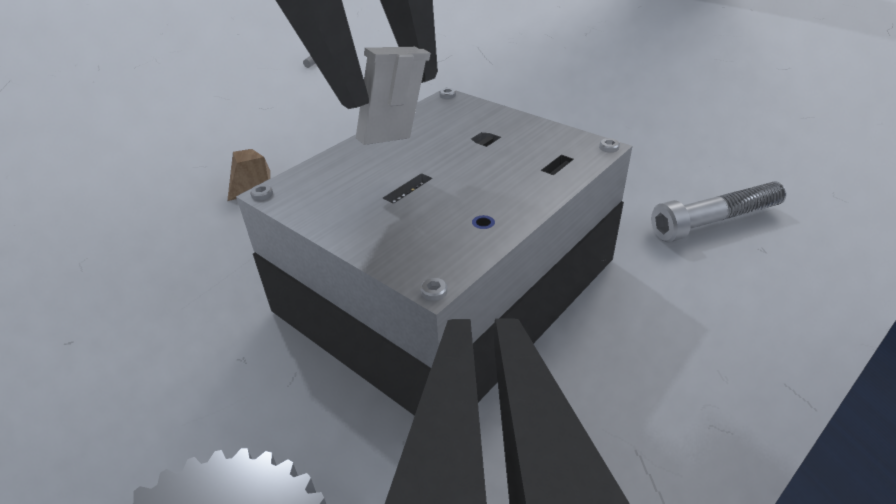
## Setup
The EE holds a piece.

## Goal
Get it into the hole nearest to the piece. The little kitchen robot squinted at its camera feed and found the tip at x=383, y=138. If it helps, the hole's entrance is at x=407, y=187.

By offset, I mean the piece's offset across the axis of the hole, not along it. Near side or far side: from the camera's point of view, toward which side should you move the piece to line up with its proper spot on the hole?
Near side
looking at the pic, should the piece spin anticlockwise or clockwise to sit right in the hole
anticlockwise
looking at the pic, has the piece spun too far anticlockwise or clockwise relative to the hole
clockwise
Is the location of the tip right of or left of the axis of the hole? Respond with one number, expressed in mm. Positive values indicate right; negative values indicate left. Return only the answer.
-5.7
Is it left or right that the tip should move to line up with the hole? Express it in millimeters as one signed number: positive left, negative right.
-5.7
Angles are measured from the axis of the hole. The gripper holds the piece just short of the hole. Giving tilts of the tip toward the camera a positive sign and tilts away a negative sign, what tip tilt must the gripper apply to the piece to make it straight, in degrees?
-3°
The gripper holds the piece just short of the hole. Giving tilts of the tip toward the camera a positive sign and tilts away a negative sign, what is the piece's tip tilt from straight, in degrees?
+3°
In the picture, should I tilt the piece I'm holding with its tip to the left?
No
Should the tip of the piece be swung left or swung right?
It should be swung right.
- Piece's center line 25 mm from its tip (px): x=398, y=53
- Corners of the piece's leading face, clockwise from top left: x=354, y=138, x=401, y=132, x=410, y=138, x=363, y=145
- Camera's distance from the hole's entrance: 17.3 cm
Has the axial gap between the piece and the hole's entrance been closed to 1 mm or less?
No
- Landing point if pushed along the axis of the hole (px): x=388, y=178
